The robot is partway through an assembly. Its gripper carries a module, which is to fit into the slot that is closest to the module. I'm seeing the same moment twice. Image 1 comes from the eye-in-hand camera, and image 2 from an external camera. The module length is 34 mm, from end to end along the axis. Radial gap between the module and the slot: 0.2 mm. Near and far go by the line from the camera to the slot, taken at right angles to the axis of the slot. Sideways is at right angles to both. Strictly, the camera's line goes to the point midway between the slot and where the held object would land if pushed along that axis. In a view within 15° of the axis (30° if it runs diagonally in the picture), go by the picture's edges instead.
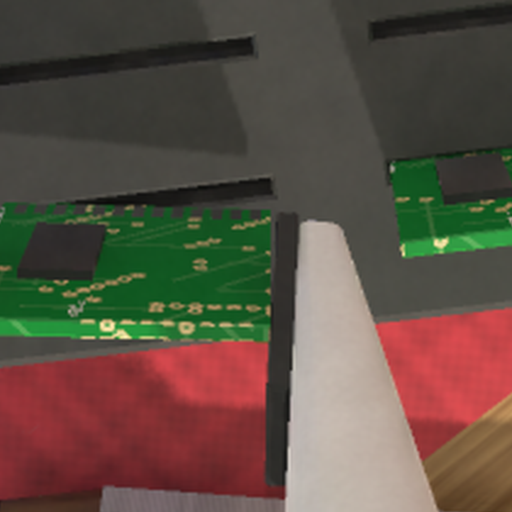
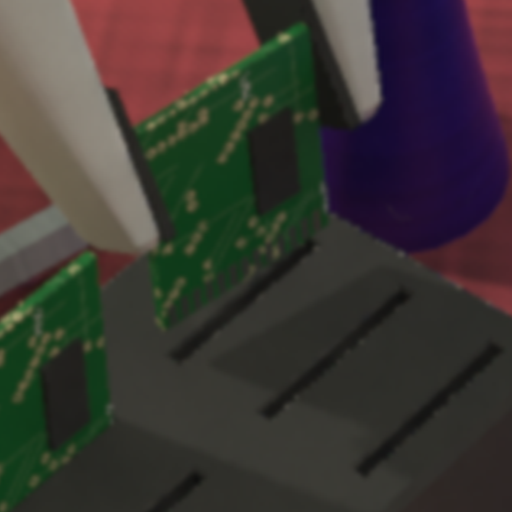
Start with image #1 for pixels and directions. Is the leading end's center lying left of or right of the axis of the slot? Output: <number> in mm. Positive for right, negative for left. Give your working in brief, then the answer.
Leading end at (137, 212), slot at (141, 202)
Gap along the axis ≈ 4.0 mm
Pushed straight in, it lands at (141, 202)
Its miss has a component of 0.2 px left
Scale that way ≈ 9.44 px/mm
Offset = 0.2 / 9.44 = 0.0 mm
=> 0.0

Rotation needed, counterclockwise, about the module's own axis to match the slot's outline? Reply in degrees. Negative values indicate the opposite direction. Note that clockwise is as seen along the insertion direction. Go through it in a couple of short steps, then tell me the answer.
Across its leading end, its midline runs from (4, 209) to (269, 216)
Matched to the slot, that would run from (6, 229) to (268, 196)
So it's rolled about 9° clockwise
=> 9

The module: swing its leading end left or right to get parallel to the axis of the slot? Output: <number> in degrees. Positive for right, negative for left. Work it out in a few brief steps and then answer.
Leading end at (137, 212)
30 mm back along its center line: (113, 312)
If it were straight, that would be at (101, 304)
The difference has a component of 14.1 px right
At about 11.48 px/mm, that's 14.1 / 11.48 = 1.2 mm
Its tail end leans asin(1.2 / 30) = 2° that way, so its leading end points left
=> 2
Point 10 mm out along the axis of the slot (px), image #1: (131, 228)
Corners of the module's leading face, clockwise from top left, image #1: (4, 201), (270, 209), (269, 224), (4, 216)
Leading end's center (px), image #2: (244, 275)
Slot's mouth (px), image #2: (245, 298)
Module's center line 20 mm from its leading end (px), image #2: (230, 161)
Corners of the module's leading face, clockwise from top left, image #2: (157, 326), (321, 219), (329, 225), (165, 332)
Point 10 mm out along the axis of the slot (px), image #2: (242, 242)
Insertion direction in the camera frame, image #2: [0.07, 0.80, 0.60]
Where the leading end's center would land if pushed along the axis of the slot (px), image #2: (245, 297)
